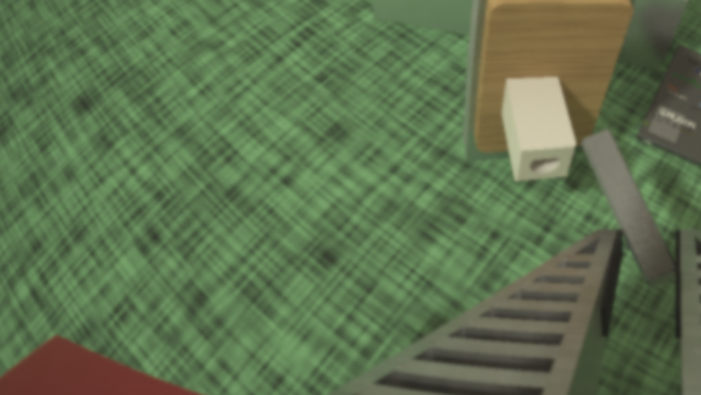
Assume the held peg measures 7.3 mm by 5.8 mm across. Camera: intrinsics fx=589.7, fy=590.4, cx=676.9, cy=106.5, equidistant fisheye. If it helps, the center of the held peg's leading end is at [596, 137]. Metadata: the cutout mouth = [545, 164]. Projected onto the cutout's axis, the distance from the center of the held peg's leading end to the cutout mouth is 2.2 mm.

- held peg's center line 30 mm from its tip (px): [650, 251]
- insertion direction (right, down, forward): [-0.32, -0.77, 0.56]
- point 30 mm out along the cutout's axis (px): [574, 277]
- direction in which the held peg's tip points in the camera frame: [-0.43, -0.75, 0.50]
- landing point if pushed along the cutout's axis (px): [594, 130]
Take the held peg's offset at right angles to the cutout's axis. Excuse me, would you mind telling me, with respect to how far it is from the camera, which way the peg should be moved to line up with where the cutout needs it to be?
Farther from the camera
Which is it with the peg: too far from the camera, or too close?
Too close to the camera, 8.5 mm.
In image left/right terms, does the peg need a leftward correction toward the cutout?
Yes
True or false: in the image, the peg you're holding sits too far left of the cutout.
False
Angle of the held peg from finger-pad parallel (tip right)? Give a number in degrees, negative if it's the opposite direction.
-25
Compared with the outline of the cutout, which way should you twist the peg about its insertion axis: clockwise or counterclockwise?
Twist it clockwise.
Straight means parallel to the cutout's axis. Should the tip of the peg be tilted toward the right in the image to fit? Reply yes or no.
yes
